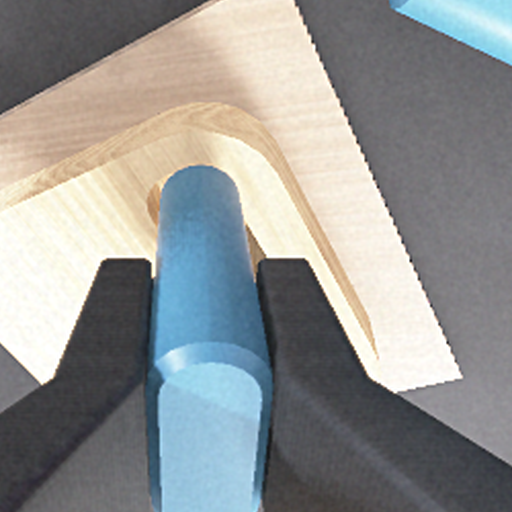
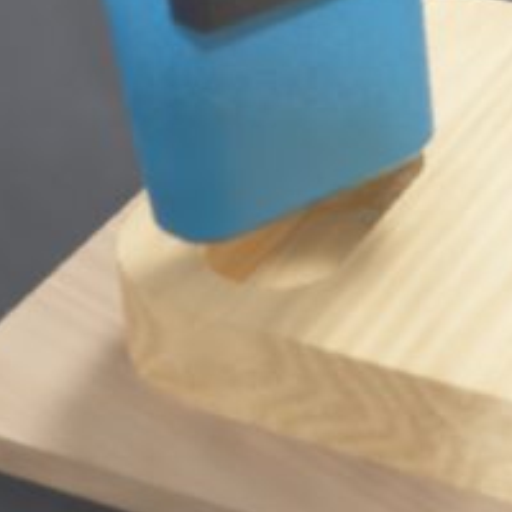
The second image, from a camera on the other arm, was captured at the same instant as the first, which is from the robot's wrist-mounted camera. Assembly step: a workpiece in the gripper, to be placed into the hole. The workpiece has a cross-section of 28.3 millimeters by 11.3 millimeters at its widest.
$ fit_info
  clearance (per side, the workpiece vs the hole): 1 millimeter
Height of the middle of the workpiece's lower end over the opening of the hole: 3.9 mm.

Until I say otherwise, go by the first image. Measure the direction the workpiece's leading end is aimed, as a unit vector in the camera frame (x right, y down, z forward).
[0.00, -0.48, 0.87]
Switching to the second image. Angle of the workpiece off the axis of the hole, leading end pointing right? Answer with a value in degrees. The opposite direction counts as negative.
7
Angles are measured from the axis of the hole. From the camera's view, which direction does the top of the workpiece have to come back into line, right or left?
Right
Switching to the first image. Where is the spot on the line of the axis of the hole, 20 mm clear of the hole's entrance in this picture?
(204, 346)
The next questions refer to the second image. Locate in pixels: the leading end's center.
(298, 184)
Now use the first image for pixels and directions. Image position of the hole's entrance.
(215, 247)
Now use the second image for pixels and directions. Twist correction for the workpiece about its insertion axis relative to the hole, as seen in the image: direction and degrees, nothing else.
counterclockwise 29°
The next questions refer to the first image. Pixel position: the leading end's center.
(199, 244)
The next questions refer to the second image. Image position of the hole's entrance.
(316, 202)
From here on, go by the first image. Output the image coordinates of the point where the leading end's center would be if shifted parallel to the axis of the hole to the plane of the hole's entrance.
(201, 228)
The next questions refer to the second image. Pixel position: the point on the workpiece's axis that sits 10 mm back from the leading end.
(280, 72)
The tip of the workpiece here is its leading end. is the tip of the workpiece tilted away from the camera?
no
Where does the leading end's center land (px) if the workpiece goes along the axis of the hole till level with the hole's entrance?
(299, 224)
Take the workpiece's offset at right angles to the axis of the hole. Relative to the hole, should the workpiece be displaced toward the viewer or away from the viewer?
Away from the viewer
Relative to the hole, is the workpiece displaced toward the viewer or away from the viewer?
Toward the viewer
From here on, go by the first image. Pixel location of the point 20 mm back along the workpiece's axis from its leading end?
(203, 343)
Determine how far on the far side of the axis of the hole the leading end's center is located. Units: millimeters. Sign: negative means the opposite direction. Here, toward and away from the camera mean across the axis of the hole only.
-3.3
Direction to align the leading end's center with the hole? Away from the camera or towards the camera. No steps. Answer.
Away
